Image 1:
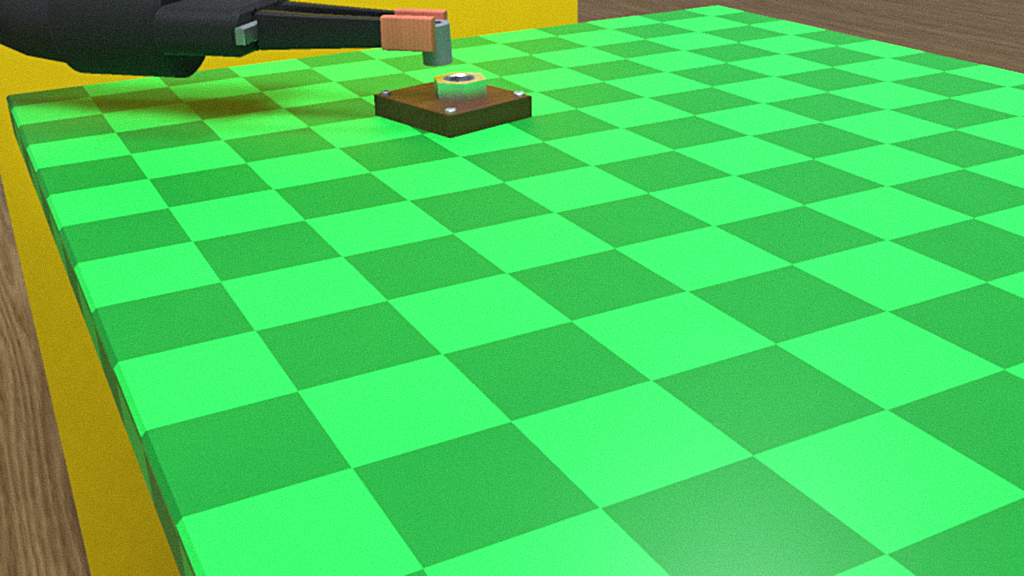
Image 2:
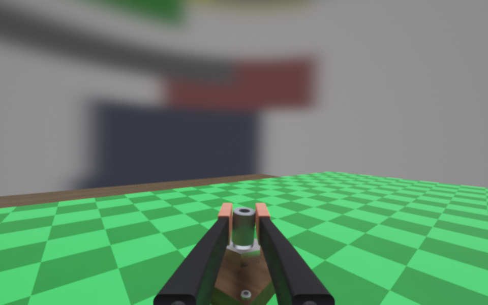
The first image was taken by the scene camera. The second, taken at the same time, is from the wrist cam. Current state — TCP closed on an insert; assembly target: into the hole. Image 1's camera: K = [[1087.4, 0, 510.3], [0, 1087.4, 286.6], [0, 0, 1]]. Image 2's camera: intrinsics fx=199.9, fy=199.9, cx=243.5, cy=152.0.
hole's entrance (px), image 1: [459, 77]
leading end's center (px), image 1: [438, 62]
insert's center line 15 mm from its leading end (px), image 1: [435, 38]
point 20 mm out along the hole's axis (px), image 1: [458, 45]
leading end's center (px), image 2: [242, 240]
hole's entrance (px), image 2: [242, 243]
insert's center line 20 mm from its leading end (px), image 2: [244, 216]
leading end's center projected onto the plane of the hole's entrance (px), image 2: [242, 251]
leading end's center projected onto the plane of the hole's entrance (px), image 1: [438, 77]
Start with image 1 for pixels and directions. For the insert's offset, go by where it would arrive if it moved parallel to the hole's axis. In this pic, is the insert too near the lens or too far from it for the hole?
Too far
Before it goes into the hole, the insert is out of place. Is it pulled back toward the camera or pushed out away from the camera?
Pushed out
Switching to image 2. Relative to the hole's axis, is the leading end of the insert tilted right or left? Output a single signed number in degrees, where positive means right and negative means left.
-2
